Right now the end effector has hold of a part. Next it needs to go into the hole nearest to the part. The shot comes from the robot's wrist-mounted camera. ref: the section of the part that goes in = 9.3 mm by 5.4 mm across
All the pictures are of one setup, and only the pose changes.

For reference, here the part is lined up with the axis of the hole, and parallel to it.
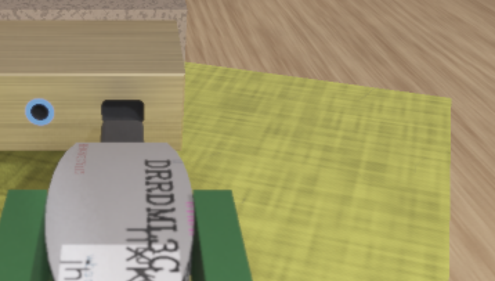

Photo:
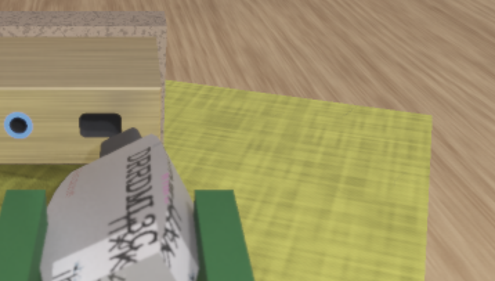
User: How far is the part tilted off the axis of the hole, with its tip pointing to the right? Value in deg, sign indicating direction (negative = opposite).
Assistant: 0
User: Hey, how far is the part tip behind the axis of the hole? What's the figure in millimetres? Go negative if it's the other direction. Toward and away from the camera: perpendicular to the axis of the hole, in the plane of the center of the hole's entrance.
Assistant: -0.5
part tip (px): [122, 143]
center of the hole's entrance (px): [100, 125]
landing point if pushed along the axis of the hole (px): [123, 124]

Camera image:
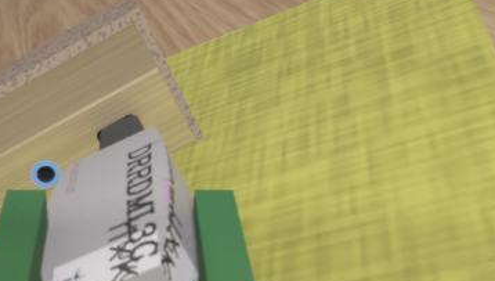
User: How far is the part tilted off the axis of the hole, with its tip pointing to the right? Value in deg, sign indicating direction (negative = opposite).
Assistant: 8
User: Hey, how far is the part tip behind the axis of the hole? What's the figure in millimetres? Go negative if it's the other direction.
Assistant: -1.3
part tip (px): [122, 131]
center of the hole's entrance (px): [120, 133]
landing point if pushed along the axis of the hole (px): [121, 127]

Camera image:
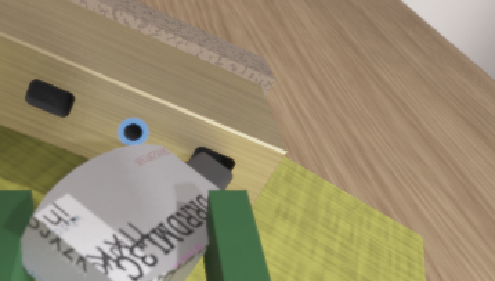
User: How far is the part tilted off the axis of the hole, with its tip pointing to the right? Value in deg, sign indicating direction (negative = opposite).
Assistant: 24
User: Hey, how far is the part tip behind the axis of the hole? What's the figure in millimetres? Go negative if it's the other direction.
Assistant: -0.2
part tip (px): [212, 171]
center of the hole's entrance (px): [211, 163]
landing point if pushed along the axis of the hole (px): [211, 163]

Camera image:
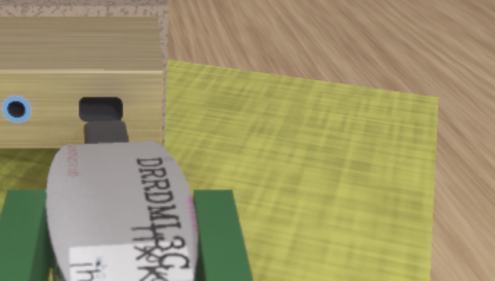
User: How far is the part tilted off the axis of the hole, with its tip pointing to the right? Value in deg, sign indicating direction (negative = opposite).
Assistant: -6
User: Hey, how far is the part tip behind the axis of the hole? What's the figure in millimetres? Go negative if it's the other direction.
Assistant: 1.2
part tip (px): [104, 131]
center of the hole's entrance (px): [100, 109]
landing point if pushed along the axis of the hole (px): [106, 114]
